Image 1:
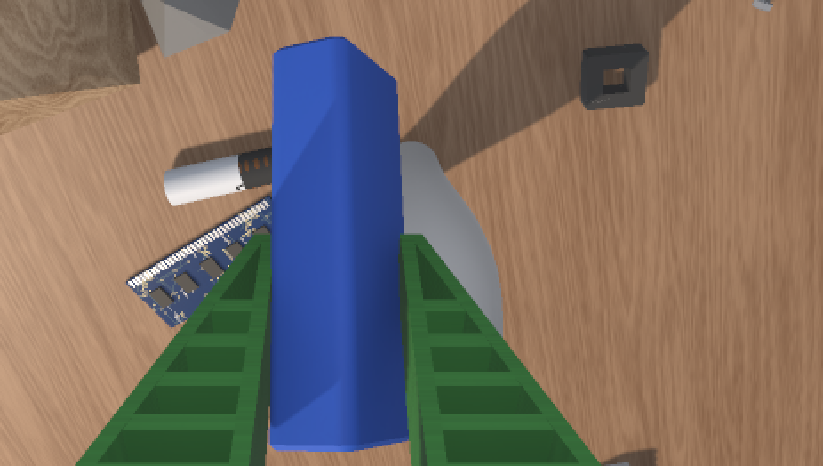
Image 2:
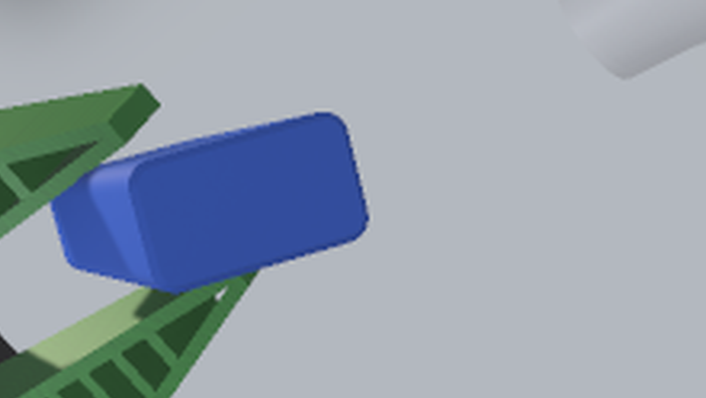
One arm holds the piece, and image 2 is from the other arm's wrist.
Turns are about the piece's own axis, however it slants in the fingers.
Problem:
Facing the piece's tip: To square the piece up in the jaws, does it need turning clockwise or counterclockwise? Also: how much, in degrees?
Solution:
counterclockwise, 26°
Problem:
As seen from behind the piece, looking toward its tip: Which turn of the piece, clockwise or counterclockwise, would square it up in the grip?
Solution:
clockwise
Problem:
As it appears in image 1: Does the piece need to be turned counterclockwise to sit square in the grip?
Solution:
no
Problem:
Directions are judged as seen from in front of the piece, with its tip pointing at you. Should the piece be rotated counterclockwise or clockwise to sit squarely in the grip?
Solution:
counterclockwise
